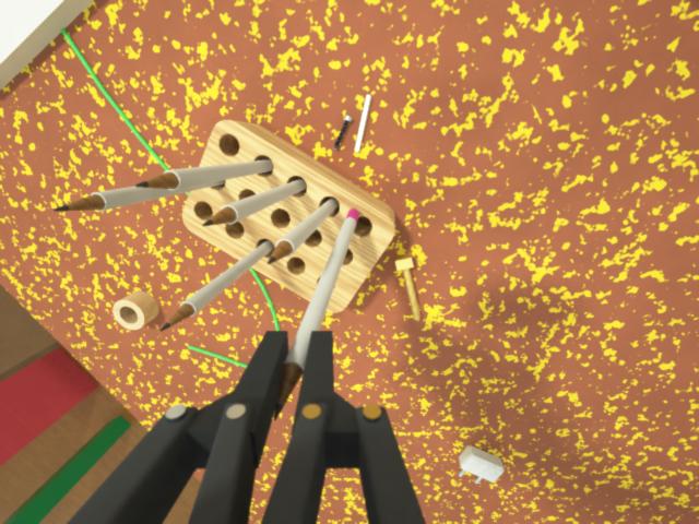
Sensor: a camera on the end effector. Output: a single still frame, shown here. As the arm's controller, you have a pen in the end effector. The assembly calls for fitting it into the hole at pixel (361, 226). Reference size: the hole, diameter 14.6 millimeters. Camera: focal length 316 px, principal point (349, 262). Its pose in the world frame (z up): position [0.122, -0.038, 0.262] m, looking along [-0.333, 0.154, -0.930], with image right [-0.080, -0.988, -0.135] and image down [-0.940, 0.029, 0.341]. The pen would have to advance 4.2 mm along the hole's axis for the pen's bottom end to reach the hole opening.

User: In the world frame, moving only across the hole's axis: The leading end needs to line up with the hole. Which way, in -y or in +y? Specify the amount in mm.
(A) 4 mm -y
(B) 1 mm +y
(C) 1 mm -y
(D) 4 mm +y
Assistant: A
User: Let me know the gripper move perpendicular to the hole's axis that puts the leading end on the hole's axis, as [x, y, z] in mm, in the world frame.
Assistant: [-10.7, -4.3, 0.0]
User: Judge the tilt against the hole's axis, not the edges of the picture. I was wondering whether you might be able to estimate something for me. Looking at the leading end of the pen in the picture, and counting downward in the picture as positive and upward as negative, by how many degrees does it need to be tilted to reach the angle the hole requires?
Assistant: +14.1°
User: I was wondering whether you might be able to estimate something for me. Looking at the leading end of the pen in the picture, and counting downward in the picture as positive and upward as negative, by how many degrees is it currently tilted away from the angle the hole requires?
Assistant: -14.1°
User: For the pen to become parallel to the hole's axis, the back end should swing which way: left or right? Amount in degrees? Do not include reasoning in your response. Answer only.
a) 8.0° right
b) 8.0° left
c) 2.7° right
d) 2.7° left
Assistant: c
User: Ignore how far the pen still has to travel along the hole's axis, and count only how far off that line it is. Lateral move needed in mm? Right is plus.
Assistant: 5 mm
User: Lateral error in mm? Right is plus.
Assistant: -5 mm
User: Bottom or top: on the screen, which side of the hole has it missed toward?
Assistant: top
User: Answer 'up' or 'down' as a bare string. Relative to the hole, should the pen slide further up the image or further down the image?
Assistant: down
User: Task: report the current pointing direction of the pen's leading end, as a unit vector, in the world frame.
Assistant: [0.24, -0.07, -0.97]
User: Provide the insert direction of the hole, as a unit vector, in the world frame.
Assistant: [0.00, 0.00, -1.00]
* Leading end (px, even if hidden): (353, 213)
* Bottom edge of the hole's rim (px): (361, 236)
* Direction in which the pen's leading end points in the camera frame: [0.18, -0.56, 0.81]
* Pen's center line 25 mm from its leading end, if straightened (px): (348, 221)
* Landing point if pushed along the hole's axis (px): (354, 212)
